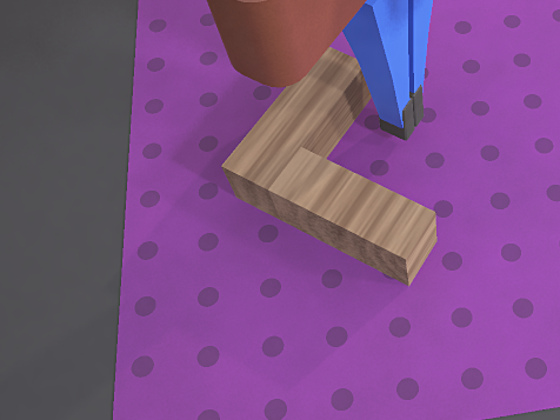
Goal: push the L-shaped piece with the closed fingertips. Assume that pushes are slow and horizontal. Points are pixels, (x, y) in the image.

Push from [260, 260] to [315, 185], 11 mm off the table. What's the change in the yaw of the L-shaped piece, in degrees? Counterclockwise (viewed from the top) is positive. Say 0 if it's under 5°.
0
